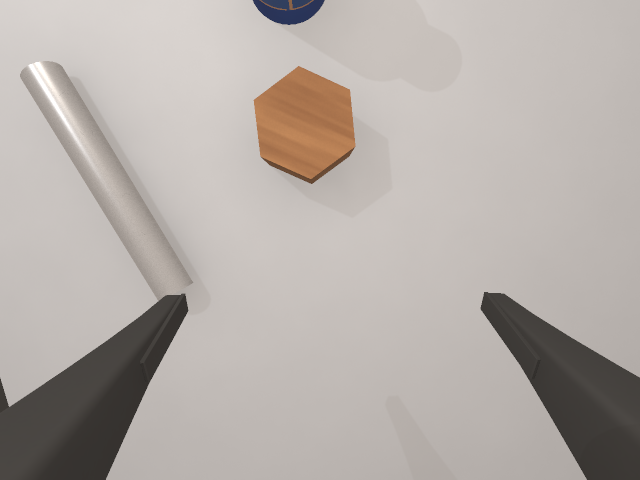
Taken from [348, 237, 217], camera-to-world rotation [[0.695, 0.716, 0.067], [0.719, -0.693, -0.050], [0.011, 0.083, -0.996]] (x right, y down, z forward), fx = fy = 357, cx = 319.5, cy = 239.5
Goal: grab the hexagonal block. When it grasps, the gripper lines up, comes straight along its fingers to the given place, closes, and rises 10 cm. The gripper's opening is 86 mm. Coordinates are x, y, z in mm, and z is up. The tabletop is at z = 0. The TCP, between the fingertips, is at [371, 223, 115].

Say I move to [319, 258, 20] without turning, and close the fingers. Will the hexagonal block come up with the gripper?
Yes.

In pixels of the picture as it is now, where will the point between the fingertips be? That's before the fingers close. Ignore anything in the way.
[306, 146]

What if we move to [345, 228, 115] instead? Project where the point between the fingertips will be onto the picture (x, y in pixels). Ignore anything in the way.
[285, 223]

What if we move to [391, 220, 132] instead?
[384, 383]

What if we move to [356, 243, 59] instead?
[338, 214]

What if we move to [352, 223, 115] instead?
[289, 254]

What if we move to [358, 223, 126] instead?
[303, 277]

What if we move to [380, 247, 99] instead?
[403, 258]

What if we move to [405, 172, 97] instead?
[293, 454]

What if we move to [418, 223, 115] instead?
[442, 410]
